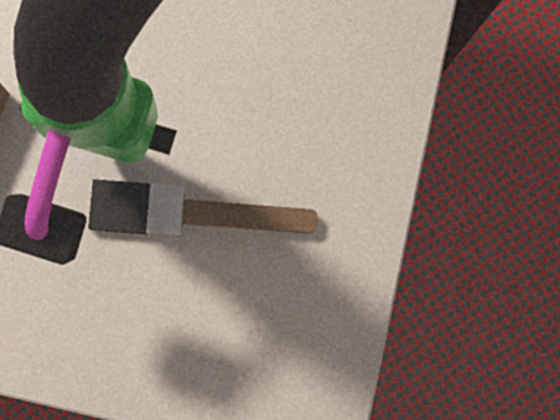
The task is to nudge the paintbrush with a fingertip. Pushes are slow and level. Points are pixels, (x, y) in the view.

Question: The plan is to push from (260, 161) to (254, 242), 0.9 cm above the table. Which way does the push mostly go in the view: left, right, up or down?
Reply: down

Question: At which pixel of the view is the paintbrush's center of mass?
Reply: (185, 211)

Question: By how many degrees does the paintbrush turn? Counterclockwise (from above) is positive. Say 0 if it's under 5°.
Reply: -21
